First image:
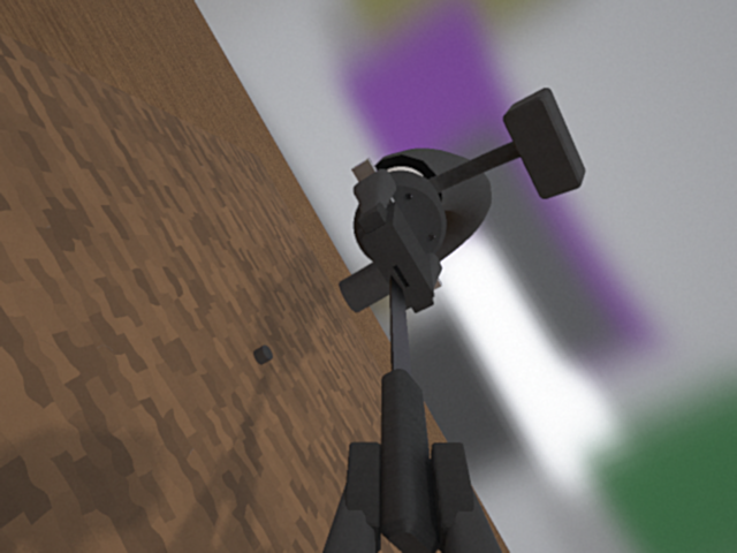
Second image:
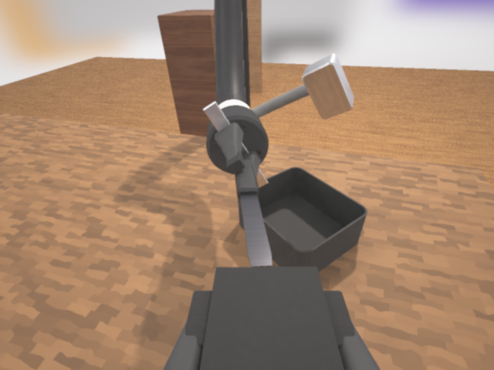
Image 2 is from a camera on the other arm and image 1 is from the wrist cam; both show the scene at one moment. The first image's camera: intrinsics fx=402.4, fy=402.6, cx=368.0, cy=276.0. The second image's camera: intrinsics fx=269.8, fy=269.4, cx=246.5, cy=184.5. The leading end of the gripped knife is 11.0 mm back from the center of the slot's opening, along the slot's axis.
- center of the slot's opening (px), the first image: x=401, y=276
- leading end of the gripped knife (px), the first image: x=396, y=282
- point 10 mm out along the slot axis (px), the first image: x=400, y=284
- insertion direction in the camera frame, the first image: [0.08, -0.39, 0.91]
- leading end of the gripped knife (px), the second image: x=261, y=266
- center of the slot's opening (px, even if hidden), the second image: x=257, y=282
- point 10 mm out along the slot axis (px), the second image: x=257, y=266
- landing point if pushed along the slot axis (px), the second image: x=262, y=283
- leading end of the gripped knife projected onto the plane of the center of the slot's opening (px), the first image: x=397, y=274
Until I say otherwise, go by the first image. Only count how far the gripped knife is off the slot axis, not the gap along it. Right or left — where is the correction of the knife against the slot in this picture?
Right
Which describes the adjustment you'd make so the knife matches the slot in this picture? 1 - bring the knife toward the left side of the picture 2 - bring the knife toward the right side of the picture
2
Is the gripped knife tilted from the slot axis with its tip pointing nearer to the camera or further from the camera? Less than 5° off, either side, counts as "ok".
nearer
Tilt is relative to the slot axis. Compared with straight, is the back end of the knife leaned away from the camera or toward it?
Away from the camera
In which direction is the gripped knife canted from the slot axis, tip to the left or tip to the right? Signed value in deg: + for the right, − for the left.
-2.8
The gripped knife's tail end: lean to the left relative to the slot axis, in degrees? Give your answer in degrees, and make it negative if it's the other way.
-2.8
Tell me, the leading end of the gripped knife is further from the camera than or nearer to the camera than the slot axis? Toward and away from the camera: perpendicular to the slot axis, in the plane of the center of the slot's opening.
nearer
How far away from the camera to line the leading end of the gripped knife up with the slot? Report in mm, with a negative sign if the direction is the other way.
1.4
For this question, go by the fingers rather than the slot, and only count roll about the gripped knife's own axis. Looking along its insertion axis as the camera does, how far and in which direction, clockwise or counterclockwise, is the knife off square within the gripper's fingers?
It's 32.0° counterclockwise off square in the fingers.
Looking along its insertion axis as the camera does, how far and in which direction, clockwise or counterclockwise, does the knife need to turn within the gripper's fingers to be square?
It needs to turn 32.0° clockwise in the fingers.
